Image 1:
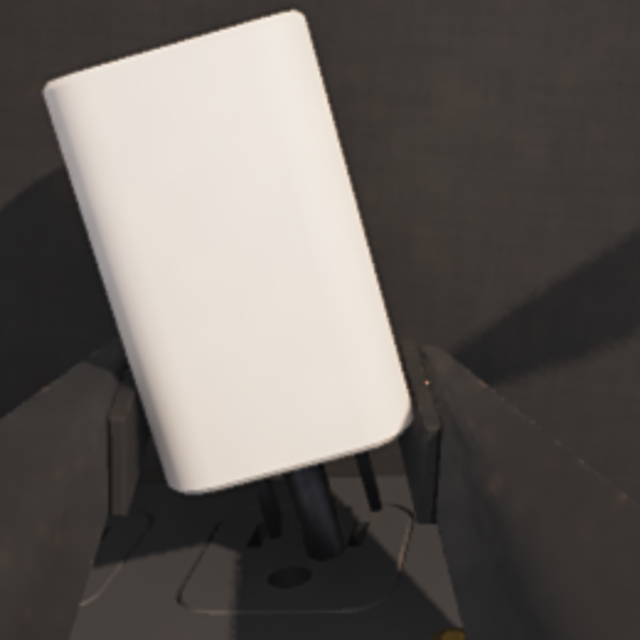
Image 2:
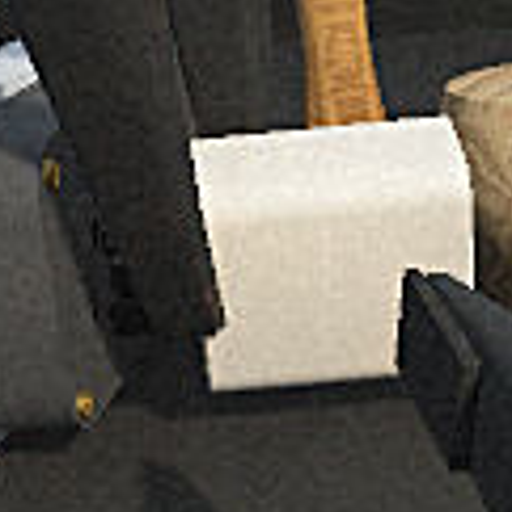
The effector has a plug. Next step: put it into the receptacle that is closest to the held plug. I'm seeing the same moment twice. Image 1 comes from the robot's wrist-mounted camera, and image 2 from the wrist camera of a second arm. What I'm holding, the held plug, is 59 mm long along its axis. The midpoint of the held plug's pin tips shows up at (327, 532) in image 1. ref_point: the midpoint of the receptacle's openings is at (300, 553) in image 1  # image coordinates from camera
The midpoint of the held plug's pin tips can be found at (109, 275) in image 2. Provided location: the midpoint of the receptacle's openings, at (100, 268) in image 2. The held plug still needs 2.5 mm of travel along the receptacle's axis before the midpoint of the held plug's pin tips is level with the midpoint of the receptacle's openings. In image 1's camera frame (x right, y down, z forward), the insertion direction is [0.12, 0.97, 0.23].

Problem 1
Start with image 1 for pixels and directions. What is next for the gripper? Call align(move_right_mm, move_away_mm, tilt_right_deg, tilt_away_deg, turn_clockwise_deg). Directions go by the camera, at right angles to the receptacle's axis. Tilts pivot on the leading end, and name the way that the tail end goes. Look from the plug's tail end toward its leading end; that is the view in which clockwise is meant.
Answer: align(-3.5, 0.6, 9, -3, 12)
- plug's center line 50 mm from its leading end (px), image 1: (207, 127)
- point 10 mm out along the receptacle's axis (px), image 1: (289, 476)
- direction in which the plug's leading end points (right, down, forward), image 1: [0.27, 0.94, 0.18]
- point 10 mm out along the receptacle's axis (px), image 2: (157, 265)
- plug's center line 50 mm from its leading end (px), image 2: (407, 247)
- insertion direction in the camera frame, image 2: [-0.96, 0.06, 0.28]
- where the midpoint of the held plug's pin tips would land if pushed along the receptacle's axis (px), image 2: (95, 276)
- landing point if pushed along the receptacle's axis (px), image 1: (329, 551)
